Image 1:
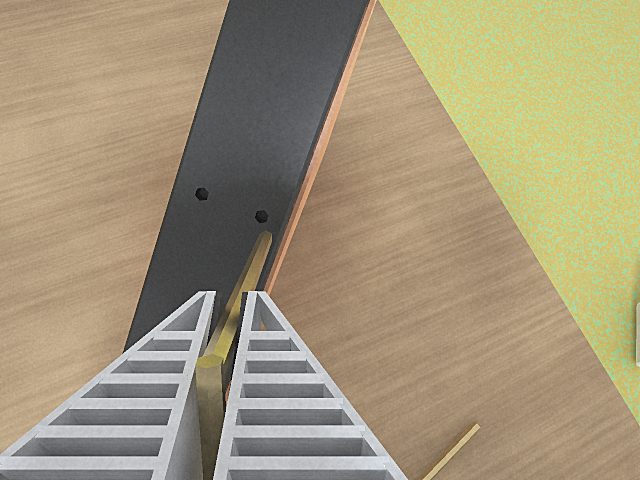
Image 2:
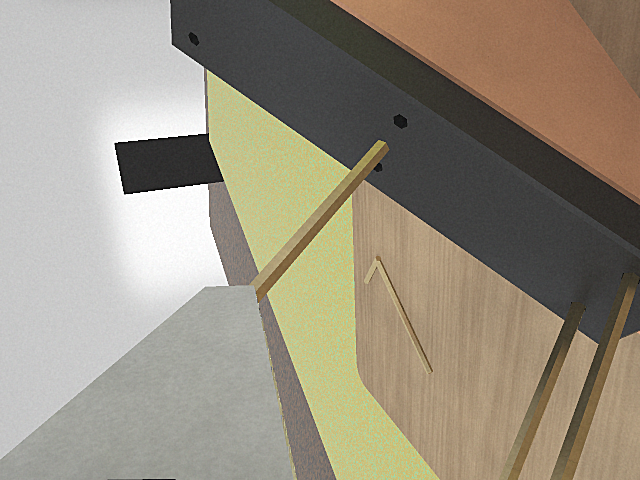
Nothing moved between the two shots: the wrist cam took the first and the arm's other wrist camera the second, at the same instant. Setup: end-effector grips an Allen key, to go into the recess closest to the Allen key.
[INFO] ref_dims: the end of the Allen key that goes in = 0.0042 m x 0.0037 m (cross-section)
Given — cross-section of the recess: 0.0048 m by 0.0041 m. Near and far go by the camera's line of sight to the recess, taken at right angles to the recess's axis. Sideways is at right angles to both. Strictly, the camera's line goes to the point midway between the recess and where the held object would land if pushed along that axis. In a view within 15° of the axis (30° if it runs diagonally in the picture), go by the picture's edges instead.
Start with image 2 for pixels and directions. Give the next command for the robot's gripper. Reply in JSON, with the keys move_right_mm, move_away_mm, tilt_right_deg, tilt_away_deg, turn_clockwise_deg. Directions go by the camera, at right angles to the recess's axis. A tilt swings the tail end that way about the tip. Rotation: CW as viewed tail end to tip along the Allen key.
{"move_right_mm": -0.7, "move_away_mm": 4.9, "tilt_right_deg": 0, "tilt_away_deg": 3, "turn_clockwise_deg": 21}
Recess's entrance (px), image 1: (261, 216)
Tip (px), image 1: (266, 236)
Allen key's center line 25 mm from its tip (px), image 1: (255, 261)
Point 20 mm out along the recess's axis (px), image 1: (250, 229)
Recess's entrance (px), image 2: (400, 121)
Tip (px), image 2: (382, 146)
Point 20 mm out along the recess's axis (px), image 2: (363, 164)
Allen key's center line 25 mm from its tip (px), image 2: (330, 206)
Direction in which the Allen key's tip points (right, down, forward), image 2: [0.54, -0.64, 0.56]
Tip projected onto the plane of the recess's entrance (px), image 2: (411, 112)
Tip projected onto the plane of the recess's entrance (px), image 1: (273, 225)

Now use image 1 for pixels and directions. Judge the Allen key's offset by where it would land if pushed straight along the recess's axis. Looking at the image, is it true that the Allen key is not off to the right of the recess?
No

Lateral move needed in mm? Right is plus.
-4 mm

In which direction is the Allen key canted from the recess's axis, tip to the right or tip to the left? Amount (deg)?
3.2° left
